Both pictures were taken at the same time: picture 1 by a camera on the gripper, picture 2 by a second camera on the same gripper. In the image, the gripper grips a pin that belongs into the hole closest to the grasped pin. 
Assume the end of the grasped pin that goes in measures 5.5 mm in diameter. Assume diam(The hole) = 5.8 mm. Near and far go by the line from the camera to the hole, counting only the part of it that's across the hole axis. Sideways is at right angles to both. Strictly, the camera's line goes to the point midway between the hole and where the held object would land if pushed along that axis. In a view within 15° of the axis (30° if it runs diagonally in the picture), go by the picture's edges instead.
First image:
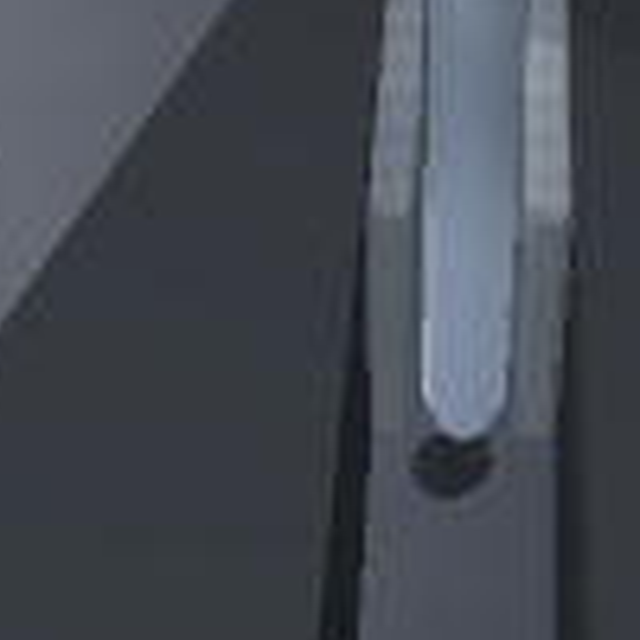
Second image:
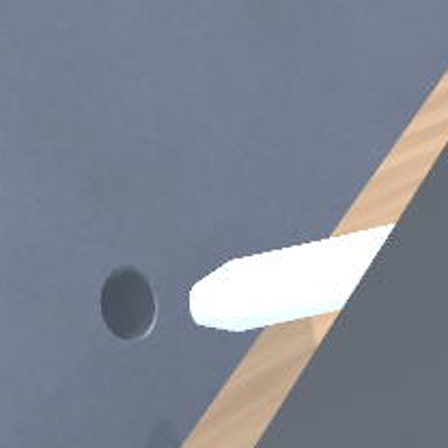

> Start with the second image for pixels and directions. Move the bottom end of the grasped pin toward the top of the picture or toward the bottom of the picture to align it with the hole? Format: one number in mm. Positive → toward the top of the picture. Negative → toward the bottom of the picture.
2.3
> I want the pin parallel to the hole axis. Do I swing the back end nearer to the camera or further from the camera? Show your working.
Tip at [198, 303]
10 mm back along its center line: [311, 278]
If it were straight, that would be at [288, 264]
The difference has a component of 24.1 px further from the camera
At about 8.45 px/mm, that's 24.1 / 8.45 = 2.9 mm
Its back end leans asin(2.9 / 10) = 17° that way, so its tip points nearer to the camera
Final answer: Nearer
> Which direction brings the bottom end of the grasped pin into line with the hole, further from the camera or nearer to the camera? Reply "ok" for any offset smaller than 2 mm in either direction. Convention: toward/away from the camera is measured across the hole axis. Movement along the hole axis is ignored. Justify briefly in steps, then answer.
The second image: tip at [198, 303], hole at [129, 303]
The first image: tip at [463, 420], hole at [452, 462]
Let g be the gap along the axis, d the offset away from the second image's camera, and s the offset downward in the second image
s ≈ 2.3 mm
In the second image it looks 5.0 mm out along the axis: 0.69 g + 0.72 d - 0.01 s = 5.0
In the first image it looks 2.2 mm across the axis (right is positive): 0.87 d + 0.5 s = 2.2
Solving: g = 6.0 mm, d = 1.2 mm
Final answer: ok
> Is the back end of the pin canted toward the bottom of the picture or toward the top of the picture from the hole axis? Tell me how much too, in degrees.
10° down
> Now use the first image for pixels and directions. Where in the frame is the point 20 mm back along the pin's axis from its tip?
[469, 225]
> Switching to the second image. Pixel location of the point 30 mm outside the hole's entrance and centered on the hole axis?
[404, 180]
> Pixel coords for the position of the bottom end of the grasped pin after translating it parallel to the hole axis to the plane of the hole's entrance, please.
[148, 325]
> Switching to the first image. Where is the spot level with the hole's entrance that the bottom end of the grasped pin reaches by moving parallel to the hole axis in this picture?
[487, 459]
